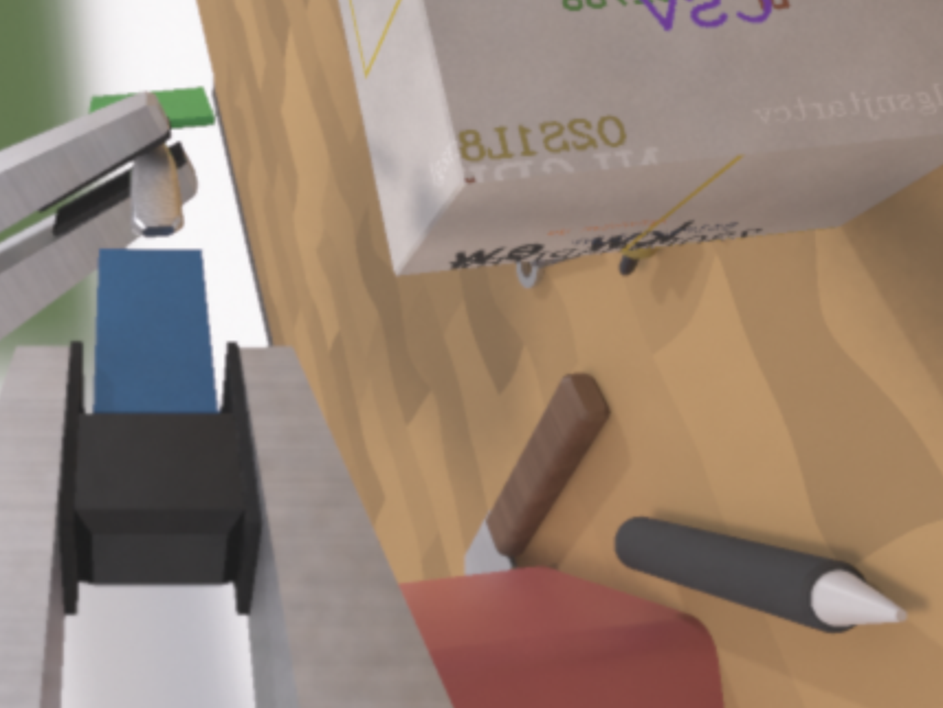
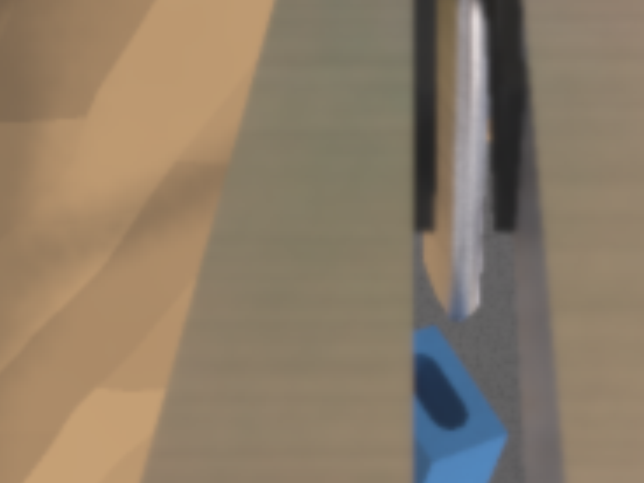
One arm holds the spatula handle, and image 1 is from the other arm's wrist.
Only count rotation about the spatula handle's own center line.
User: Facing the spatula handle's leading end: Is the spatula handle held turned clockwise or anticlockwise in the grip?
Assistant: clockwise
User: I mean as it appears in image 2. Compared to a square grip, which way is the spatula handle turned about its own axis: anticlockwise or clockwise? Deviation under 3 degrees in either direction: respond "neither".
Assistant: anticlockwise
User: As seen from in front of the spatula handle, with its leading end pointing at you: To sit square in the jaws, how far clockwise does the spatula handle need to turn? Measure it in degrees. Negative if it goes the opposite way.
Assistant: -24
